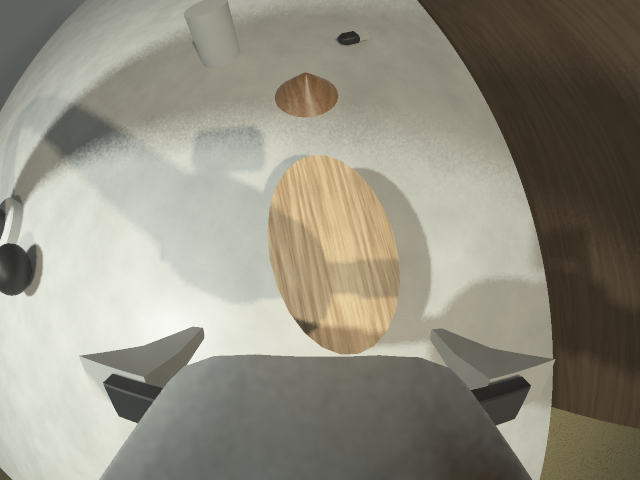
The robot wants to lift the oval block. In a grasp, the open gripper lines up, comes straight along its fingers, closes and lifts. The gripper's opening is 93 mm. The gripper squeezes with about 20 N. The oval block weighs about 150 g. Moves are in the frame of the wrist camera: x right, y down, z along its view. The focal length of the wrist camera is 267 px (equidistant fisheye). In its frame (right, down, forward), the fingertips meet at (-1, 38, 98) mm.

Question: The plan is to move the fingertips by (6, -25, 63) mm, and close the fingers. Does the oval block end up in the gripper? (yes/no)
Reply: yes

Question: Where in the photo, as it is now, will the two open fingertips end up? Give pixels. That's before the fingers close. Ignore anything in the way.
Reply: (253, 261) and (402, 262)

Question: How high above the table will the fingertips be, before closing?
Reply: 20 mm

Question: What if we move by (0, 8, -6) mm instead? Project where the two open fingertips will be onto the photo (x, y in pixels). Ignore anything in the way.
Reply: (200, 355) and (434, 357)

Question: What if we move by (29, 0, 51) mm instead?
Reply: (288, 306) and (441, 302)

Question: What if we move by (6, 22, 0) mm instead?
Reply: (222, 379) and (437, 377)

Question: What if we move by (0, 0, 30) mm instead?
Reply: (227, 313) and (408, 314)

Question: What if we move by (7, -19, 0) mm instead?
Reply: (215, 288) and (448, 288)

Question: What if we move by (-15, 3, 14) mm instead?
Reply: (188, 325) and (388, 332)

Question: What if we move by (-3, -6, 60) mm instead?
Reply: (238, 291) and (388, 292)
